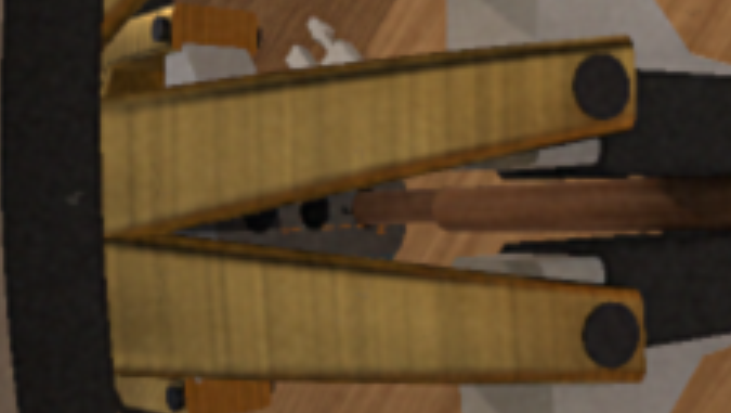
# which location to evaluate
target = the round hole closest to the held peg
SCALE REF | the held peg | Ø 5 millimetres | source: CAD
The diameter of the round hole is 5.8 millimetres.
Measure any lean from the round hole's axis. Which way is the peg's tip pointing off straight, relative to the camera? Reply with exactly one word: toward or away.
away

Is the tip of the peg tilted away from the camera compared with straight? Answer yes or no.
yes

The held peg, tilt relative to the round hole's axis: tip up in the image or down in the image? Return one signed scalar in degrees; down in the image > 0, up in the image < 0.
0.0

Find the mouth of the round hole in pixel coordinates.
(261, 212)

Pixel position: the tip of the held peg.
(448, 210)

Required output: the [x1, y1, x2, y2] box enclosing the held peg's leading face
[430, 188, 465, 231]

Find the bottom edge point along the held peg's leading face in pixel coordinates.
(449, 231)

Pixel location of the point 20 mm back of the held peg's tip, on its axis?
(561, 207)

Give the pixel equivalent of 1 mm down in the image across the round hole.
7.2

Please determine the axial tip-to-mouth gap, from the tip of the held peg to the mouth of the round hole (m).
0.040 m

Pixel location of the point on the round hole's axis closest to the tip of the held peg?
(448, 206)

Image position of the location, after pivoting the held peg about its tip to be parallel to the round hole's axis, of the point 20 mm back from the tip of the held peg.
(580, 206)

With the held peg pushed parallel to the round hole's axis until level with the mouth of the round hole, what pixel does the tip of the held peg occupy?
(261, 215)
